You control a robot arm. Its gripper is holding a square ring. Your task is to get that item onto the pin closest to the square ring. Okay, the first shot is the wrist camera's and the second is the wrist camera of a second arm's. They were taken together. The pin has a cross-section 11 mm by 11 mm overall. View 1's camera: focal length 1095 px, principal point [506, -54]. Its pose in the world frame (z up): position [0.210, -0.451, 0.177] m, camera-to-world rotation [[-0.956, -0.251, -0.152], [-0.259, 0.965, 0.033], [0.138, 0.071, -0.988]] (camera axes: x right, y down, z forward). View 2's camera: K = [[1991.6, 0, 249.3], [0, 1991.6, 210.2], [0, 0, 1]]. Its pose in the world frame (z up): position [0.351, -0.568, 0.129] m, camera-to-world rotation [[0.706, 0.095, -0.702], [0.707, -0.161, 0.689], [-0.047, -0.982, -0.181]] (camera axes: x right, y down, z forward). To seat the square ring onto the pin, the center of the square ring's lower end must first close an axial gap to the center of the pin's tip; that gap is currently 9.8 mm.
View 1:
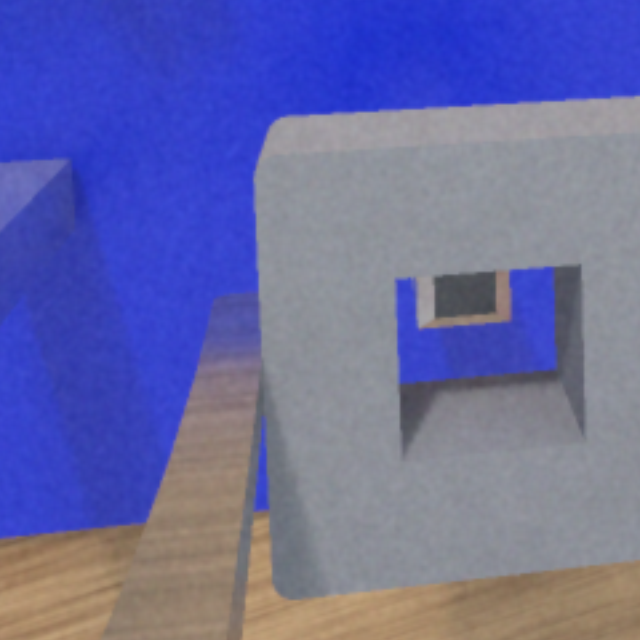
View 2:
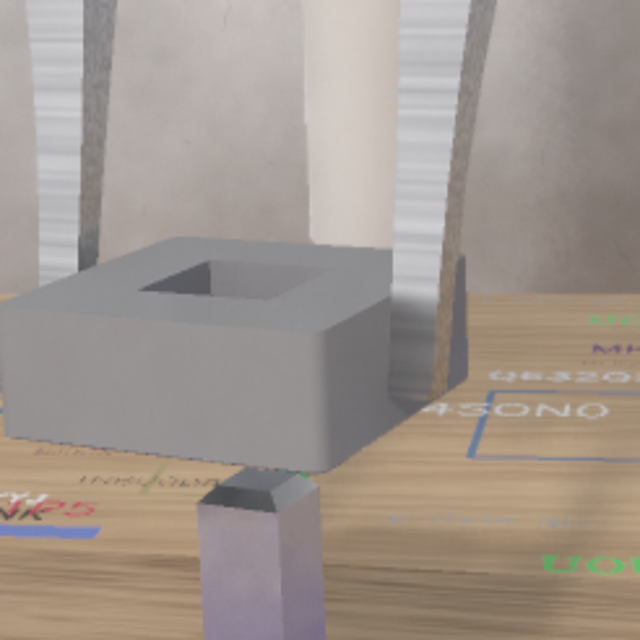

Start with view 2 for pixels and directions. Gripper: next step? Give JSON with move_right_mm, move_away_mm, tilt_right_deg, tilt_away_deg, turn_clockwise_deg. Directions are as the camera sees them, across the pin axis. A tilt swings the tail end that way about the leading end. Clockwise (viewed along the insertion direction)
{"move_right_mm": 1.2, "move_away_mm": 2.1, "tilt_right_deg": 0, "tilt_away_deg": 0, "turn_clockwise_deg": 0}
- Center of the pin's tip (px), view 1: [465, 285]
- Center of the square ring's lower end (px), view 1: [474, 298]
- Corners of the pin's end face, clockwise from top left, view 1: [433, 257], [494, 253], [496, 313], [435, 318]
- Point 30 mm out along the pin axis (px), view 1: [499, 413]
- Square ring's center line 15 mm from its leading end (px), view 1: [491, 360]
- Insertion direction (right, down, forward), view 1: [-0.14, -0.07, 0.99]
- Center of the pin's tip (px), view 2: [257, 479]
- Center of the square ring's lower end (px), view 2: [243, 405]
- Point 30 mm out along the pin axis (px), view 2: [245, 235]
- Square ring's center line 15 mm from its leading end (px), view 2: [237, 282]
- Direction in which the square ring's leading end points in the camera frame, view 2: [0.05, 0.98, 0.18]
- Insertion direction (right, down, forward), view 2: [0.05, 0.98, 0.18]
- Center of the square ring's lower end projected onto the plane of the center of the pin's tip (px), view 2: [247, 485]
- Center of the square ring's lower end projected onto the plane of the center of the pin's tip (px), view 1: [464, 265]
